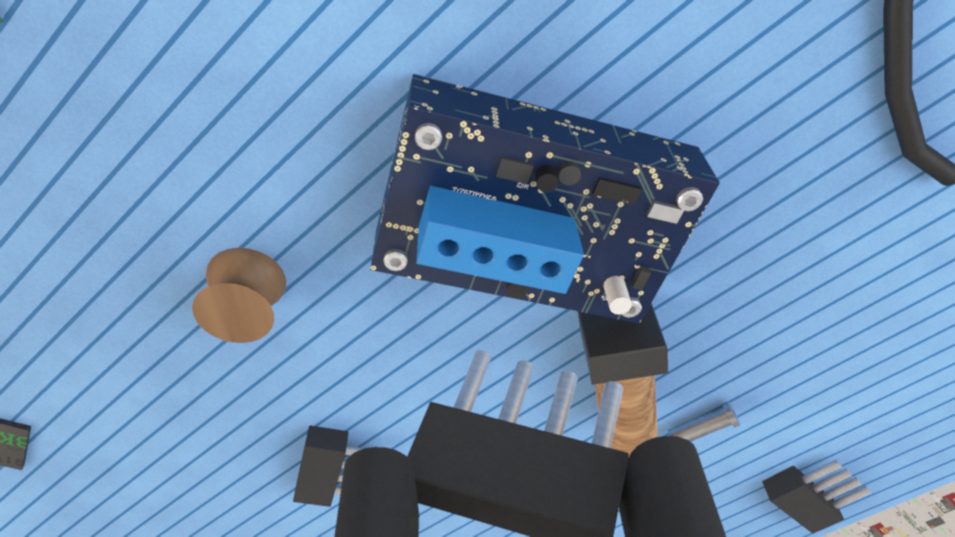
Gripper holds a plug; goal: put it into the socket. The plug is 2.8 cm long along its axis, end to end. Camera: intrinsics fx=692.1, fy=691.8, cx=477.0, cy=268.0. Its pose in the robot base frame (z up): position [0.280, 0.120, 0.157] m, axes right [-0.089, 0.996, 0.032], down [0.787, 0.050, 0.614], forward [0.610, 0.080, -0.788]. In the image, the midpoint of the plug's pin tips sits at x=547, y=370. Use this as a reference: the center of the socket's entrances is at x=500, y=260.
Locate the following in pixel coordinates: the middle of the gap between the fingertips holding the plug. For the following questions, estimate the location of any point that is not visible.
x=520, y=486
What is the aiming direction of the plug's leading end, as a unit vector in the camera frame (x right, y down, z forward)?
[0.31, -0.70, 0.64]
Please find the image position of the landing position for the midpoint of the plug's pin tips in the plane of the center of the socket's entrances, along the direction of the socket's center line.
x=528, y=247
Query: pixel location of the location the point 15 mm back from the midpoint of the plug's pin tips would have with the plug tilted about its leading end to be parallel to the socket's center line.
x=557, y=438
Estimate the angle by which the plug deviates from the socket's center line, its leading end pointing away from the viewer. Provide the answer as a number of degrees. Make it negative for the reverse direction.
-7
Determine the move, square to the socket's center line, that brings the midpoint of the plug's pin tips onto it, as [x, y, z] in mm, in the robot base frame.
[4.1, -5.7, 0.0]
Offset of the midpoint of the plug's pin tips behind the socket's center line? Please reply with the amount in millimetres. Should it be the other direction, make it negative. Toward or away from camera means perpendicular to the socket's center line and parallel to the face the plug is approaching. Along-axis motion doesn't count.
-2.7
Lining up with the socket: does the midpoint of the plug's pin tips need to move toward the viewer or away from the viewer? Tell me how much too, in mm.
2.7 mm away
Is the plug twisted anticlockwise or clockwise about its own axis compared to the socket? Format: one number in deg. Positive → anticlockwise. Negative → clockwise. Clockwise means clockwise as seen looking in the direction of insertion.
17
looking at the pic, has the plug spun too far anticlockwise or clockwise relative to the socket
anticlockwise
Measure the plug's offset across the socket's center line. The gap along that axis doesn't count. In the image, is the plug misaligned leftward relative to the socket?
No
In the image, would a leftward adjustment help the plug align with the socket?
Yes
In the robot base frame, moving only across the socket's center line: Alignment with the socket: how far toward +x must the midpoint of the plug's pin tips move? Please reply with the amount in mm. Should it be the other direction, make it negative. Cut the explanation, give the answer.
4.1
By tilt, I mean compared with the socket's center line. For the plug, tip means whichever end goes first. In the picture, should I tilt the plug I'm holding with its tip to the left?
Yes
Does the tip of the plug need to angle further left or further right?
Further left
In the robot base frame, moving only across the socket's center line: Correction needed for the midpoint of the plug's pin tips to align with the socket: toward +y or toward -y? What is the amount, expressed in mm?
5.7 mm -y
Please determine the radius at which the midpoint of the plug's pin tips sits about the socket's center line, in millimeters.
7.0
